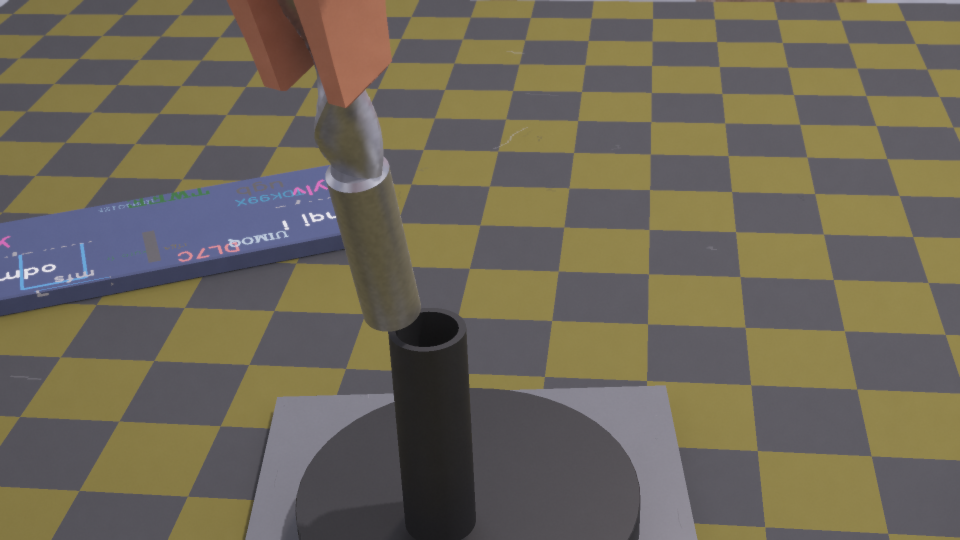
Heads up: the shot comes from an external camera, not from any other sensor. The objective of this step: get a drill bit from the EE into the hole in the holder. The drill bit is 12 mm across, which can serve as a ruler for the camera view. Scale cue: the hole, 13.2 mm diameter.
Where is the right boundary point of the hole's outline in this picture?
(458, 326)

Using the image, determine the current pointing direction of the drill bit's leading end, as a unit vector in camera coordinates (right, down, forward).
[0.12, 0.71, 0.69]

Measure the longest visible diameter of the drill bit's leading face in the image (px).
47 px

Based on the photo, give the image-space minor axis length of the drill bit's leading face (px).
33 px

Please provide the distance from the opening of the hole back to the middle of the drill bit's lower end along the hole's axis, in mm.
4.8 mm

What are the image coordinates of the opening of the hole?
(427, 329)

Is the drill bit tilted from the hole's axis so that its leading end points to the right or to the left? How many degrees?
Right, 6 degrees

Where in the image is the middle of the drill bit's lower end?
(393, 314)

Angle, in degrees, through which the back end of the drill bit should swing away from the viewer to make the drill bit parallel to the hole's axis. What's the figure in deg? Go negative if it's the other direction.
12

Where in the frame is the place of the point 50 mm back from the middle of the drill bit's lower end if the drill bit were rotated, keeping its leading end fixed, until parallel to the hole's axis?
(373, 87)

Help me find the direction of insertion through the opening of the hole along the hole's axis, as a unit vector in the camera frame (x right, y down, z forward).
[0.03, 0.85, 0.52]

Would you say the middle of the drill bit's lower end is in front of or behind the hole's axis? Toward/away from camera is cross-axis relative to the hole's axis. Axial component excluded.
In front

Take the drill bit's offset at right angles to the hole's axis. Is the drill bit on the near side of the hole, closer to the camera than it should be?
Yes

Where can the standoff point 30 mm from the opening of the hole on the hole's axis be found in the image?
(418, 201)
